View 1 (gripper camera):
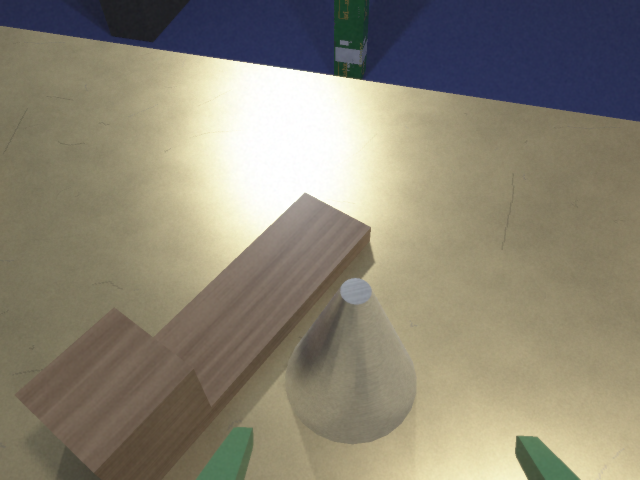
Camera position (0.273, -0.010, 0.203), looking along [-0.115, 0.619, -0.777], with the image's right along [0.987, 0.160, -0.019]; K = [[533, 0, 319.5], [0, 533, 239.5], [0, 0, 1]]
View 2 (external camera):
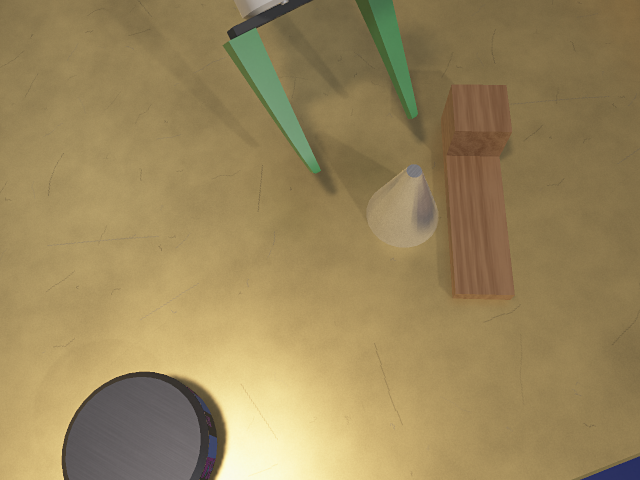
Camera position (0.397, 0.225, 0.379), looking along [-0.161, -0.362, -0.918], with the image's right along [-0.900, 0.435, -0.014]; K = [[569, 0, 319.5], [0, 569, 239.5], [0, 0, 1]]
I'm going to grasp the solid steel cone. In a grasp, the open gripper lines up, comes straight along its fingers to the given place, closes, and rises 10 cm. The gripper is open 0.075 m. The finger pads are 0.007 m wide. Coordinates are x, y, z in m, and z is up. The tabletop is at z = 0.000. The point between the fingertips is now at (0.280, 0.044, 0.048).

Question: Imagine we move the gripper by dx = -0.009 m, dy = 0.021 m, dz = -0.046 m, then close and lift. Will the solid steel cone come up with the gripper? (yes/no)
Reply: no

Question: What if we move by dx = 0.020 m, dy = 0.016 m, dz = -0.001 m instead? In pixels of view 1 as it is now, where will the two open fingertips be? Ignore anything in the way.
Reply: (331, 395) and (581, 402)
